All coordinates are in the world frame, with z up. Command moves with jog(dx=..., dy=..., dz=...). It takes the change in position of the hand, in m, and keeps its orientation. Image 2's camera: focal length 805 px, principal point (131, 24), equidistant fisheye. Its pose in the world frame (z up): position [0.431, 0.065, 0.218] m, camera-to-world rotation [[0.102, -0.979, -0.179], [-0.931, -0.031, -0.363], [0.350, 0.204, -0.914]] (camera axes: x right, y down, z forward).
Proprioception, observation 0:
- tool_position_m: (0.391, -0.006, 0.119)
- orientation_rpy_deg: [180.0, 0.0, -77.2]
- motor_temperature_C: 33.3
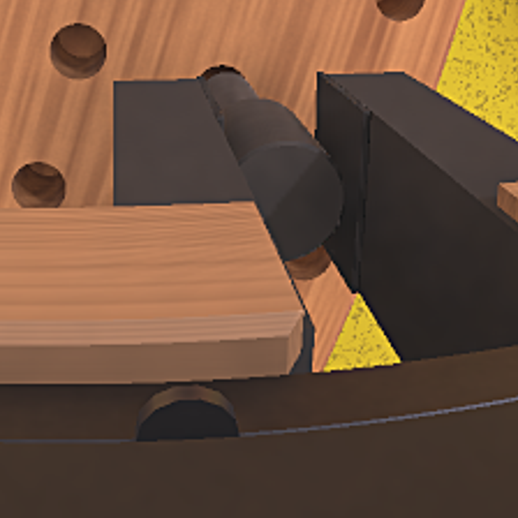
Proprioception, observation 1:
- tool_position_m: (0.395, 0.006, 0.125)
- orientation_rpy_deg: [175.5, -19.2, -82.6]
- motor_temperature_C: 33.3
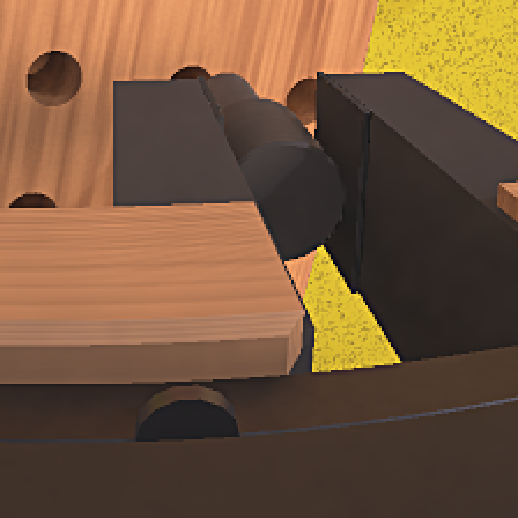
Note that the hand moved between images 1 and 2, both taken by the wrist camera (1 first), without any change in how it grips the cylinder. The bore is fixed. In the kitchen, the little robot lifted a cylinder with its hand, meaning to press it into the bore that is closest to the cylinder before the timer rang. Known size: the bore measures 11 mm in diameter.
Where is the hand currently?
(0.395, 0.006, 0.125)
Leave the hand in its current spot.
jog(dx=0.000, dy=0.000, dz=0.000)
